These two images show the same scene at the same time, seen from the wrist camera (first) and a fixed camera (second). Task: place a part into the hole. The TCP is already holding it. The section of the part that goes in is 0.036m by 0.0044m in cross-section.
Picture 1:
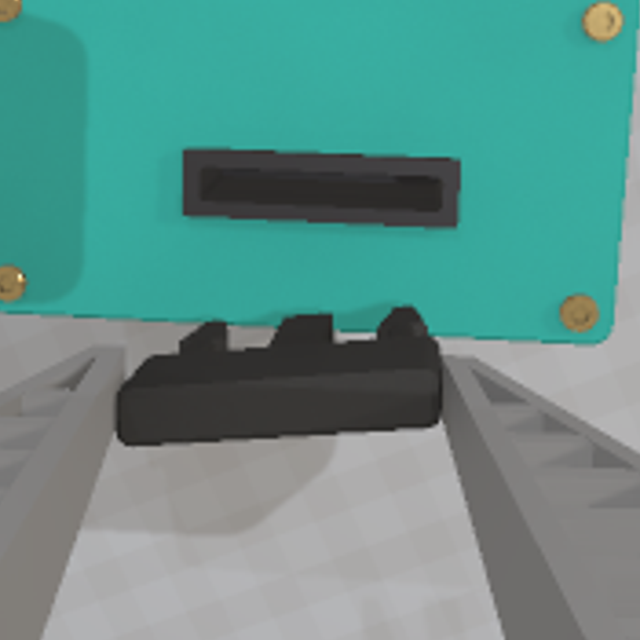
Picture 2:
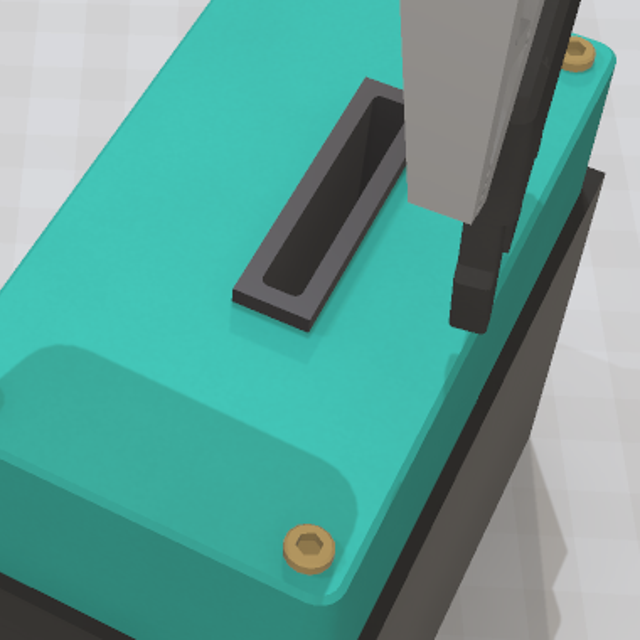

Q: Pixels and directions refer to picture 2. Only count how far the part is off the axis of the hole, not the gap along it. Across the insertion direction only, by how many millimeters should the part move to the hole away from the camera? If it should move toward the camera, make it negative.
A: +5.5 mm
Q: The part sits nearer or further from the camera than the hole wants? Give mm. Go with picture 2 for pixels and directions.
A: Nearer, 5.5 mm.
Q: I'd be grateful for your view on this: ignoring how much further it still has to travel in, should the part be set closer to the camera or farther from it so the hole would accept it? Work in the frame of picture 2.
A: farther
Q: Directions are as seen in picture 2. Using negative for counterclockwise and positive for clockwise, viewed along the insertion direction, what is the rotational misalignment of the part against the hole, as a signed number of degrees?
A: -8°
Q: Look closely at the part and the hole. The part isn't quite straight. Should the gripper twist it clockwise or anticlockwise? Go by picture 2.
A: clockwise
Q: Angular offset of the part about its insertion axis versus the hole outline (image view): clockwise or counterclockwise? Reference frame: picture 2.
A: counterclockwise
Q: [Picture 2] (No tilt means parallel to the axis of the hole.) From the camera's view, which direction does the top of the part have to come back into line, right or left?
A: Right
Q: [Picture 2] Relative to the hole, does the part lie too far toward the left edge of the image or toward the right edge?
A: It lies too far toward the right edge.
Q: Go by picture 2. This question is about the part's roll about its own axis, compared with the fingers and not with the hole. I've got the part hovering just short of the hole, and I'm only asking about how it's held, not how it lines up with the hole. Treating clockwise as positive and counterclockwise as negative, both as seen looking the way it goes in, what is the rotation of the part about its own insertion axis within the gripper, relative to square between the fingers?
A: -8°
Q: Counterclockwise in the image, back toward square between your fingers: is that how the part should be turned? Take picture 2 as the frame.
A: No
